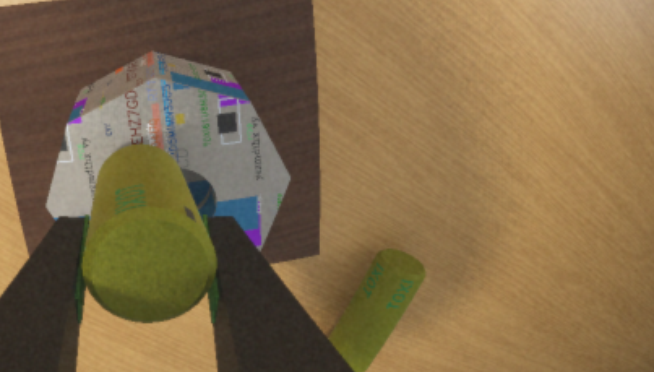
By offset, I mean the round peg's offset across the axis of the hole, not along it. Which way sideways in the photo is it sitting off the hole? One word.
left
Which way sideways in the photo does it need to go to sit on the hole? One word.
right
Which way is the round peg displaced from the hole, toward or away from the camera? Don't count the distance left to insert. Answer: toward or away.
toward
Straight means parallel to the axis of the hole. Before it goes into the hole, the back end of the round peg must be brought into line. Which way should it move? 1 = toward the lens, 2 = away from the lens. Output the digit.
2
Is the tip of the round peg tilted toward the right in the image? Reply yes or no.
no
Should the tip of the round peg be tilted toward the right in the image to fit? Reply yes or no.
yes
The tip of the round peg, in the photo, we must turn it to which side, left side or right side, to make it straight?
right
